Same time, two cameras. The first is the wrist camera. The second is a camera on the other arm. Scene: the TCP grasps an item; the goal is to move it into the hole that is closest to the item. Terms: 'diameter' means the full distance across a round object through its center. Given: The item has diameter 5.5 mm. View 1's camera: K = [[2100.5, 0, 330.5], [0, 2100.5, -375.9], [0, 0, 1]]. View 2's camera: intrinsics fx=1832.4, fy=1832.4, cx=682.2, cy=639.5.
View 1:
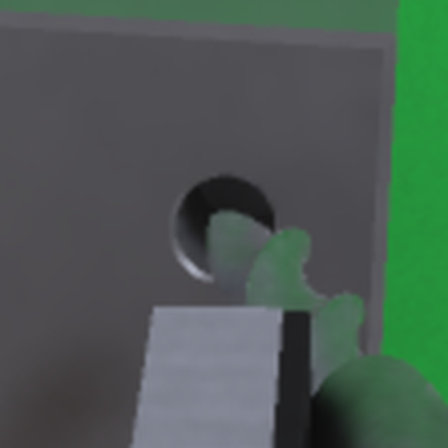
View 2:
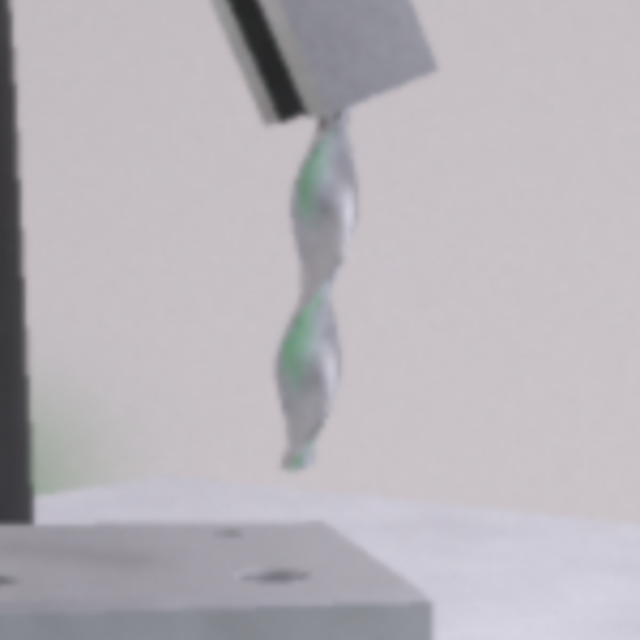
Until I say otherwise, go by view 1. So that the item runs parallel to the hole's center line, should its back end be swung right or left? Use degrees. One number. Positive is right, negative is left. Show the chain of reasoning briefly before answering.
Leading end at (250, 245)
30 mm back along its center line: (362, 409)
If it were straight, that would be at (197, 438)
The difference has a component of 164.7 px right
At about 24.68 px/mm, that's 164.7 / 24.68 = 6.7 mm
Its back end leans asin(6.7 / 30) = 13° that way, so its leading end points left
Answer: -13

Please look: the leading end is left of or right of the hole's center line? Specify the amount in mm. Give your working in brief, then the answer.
Leading end at (250, 245), hole at (224, 228)
Gap along the axis ≈ 10.3 mm
Pushed straight in, it lands at (263, 200)
Its miss has a component of 38.6 px right
Scale that way ≈ 16.78 px/mm
Offset = 38.6 / 16.78 = 2.3 mm
Answer: right, 2.3 mm

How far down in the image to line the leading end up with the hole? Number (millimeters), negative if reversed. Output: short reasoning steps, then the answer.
Leading end at (250, 245), hole at (224, 228)
Gap along the axis ≈ 10.3 mm
Pushed straight in, it lands at (263, 200)
Its miss has a component of 28.0 px up in the image
Scale that way ≈ 16.97 px/mm
Offset = 28.0 / 16.97 = 1.6 mm
Answer: 1.6

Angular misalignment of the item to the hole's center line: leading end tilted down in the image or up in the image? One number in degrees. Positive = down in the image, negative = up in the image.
2
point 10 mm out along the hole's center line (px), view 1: (209, 273)
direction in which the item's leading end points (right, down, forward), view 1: [-0.19, 0.07, 0.98]
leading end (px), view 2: (298, 462)
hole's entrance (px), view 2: (272, 575)
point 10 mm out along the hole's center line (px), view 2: (273, 462)
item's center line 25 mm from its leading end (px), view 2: (327, 171)
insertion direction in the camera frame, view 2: [-0.05, 0.98, 0.21]
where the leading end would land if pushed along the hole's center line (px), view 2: (297, 579)
